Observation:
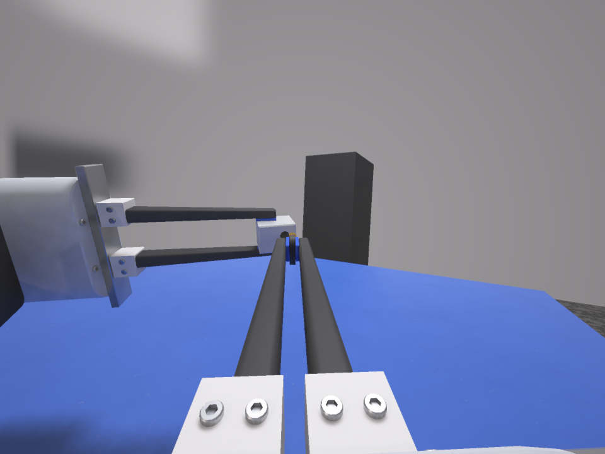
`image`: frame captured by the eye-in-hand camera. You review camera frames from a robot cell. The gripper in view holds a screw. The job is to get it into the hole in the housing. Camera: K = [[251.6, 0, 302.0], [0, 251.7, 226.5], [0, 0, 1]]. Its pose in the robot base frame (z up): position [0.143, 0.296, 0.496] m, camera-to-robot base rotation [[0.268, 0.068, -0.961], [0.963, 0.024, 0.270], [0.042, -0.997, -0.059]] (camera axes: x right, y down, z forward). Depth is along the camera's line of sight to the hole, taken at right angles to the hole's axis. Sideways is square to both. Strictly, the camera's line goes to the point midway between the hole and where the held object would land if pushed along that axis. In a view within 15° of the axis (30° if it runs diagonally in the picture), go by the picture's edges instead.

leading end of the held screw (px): (292, 236)
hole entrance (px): (284, 235)
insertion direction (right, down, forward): [-0.25, -0.29, 0.92]
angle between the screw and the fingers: 0.0°
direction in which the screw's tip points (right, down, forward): [-0.04, -0.27, 0.96]
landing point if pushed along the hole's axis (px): (290, 233)
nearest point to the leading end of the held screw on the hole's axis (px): (286, 239)
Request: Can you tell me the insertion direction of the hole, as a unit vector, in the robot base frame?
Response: [-0.97, 0.00, 0.23]
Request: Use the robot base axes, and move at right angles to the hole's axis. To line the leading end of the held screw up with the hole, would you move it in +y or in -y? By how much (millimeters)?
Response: 4 mm -y
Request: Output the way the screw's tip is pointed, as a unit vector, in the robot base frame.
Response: [-0.95, 0.21, 0.21]
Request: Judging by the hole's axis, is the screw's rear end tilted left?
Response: yes
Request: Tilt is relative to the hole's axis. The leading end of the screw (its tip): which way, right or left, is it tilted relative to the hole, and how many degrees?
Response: Right, 9.7°
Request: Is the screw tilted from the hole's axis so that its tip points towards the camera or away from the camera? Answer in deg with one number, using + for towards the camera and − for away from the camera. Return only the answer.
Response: -7.4
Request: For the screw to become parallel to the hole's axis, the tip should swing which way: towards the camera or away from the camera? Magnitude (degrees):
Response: 7.4° towards
